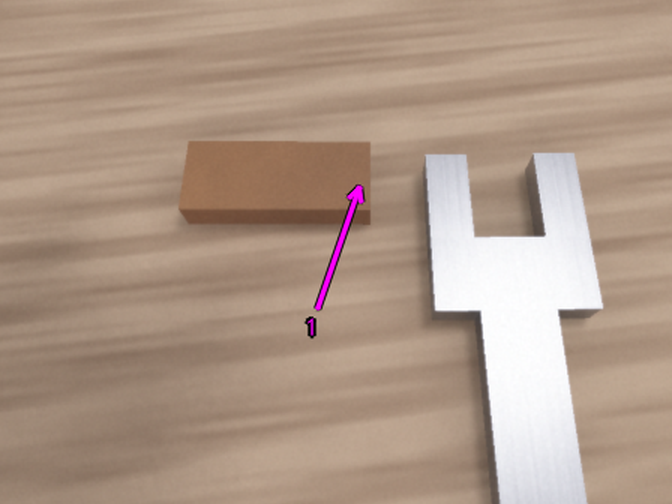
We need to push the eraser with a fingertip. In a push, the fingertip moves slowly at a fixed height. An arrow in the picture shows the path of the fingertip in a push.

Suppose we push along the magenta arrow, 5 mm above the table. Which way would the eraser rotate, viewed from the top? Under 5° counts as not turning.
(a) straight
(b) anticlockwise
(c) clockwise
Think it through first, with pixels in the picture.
The push goes from [318, 307] to [359, 187].
In the picture, it goes mostly up.
The center of mass is at [279, 182].
The push's line passes right of the center of mass.
Pushing up, right of the center of mass, turns it counterclockwise.
Answer: b
